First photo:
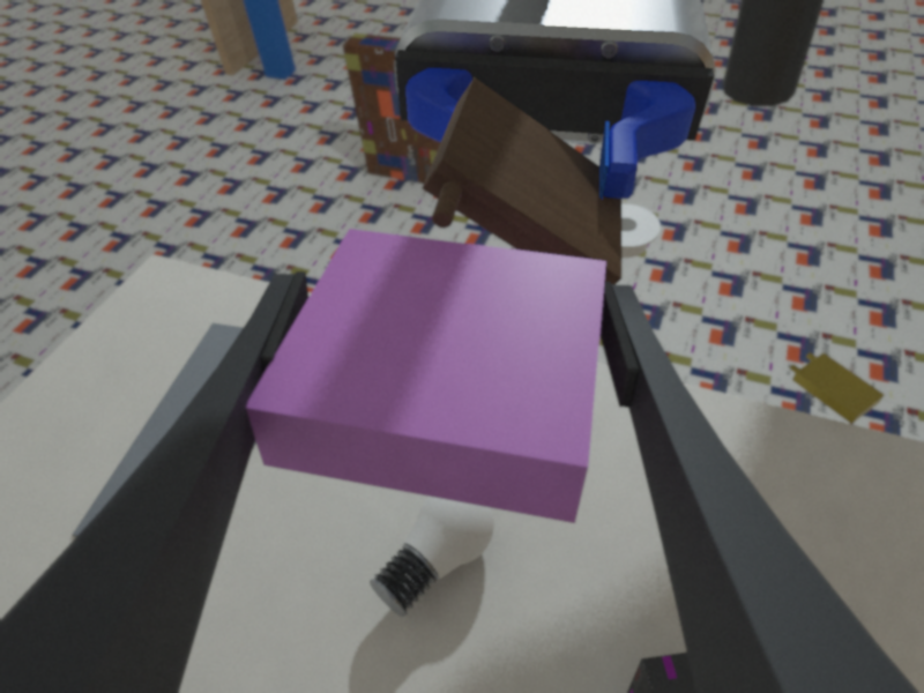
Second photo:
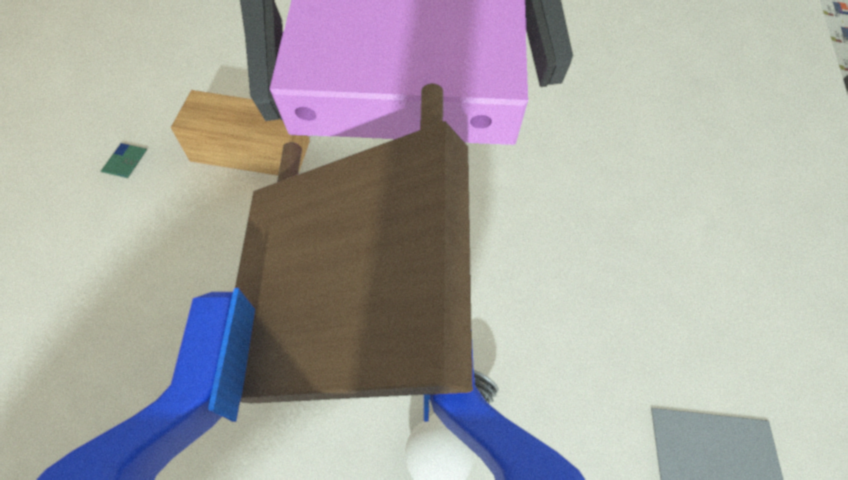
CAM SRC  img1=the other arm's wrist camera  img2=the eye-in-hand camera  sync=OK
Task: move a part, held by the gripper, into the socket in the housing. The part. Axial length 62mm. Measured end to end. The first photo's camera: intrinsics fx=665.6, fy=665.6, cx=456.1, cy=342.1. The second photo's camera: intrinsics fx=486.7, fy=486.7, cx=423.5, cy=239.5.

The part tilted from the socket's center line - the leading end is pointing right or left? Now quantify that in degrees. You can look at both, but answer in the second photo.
left, 2.0 degrees
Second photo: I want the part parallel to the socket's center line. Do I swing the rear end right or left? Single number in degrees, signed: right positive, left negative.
-2.0
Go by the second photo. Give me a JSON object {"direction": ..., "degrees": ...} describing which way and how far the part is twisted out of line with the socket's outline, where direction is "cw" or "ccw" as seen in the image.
{"direction": "ccw", "degrees": 31.7}
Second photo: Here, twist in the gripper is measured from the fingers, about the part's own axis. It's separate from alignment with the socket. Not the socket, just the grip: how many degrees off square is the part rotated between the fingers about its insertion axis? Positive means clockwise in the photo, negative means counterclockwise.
-31.8°
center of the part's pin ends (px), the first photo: (518, 268)
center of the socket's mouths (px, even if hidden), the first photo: (480, 269)
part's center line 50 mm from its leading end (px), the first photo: (537, 162)
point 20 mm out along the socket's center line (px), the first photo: (495, 221)
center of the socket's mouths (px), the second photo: (392, 117)
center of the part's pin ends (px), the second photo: (356, 119)
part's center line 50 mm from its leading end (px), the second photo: (335, 330)
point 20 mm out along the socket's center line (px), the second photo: (385, 191)
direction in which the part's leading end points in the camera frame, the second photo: [0.02, -0.91, 0.41]
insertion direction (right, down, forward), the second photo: [0.06, -0.91, 0.41]
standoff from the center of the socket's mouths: 1.4 mm
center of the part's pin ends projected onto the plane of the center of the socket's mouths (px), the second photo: (357, 115)
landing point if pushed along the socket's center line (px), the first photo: (517, 272)
